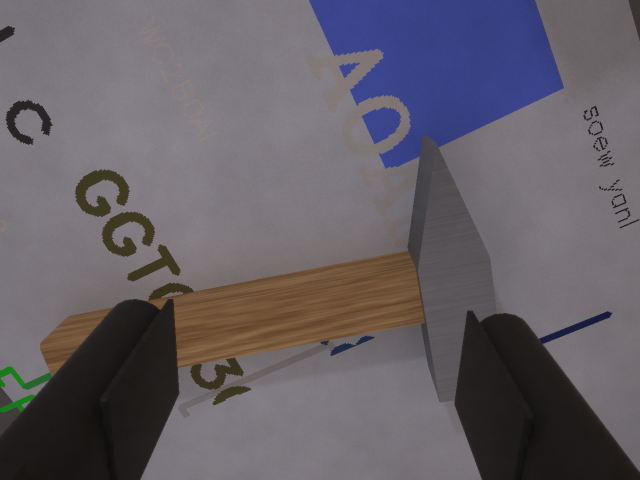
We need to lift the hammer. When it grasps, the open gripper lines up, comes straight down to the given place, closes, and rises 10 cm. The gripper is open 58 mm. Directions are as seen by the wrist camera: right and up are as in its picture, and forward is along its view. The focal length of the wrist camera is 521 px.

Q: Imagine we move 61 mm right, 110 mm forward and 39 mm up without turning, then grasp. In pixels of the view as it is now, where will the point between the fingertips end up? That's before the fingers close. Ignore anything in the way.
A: [466, 200]

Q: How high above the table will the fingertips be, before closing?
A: 23 mm

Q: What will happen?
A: It swings in the fingers, since they grip too far from its center of mass.

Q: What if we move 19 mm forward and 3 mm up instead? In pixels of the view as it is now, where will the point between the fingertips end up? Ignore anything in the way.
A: [318, 325]

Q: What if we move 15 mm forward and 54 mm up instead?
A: [318, 107]
